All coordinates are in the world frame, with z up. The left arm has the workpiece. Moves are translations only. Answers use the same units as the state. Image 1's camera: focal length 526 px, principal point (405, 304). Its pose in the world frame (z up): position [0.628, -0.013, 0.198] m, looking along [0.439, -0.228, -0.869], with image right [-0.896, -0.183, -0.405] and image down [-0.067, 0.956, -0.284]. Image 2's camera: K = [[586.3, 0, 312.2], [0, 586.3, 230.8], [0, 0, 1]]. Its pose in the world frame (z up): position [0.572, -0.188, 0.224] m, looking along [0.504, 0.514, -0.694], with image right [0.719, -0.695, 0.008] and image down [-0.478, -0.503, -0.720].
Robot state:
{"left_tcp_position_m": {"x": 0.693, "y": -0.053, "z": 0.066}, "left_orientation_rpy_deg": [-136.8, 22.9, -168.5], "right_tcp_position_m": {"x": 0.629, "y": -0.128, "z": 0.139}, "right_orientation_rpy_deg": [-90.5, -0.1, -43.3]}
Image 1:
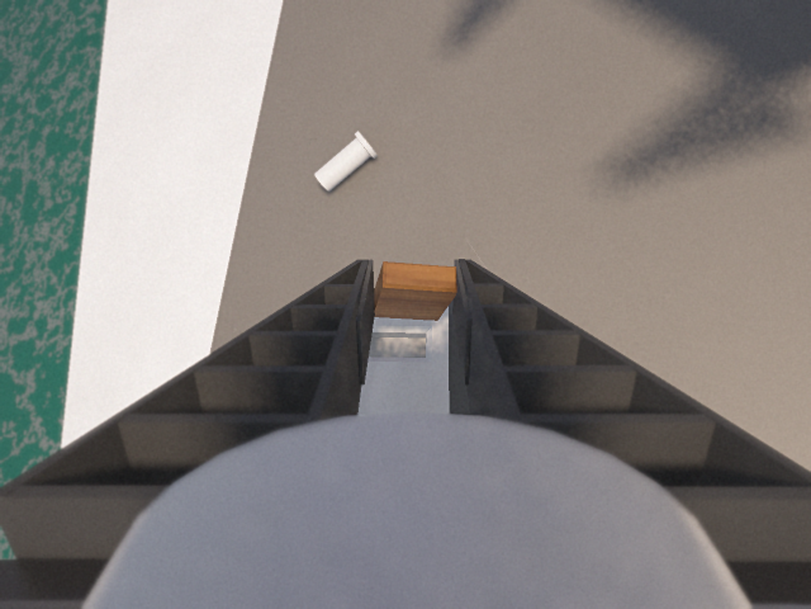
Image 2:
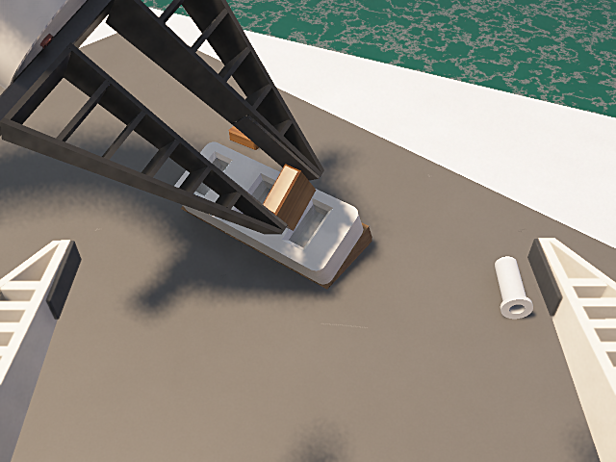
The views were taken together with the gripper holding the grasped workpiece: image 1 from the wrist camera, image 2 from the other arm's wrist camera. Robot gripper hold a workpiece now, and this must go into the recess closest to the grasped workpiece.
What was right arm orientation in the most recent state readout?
[-90.5, -0.1, -43.3]
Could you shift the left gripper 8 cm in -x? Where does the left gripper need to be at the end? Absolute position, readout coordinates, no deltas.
{"x": 0.613, "y": -0.053, "z": 0.066}
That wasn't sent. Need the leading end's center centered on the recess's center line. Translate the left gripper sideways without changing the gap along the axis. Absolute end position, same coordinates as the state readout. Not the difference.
{"x": 0.695, "y": -0.048, "z": 0.067}
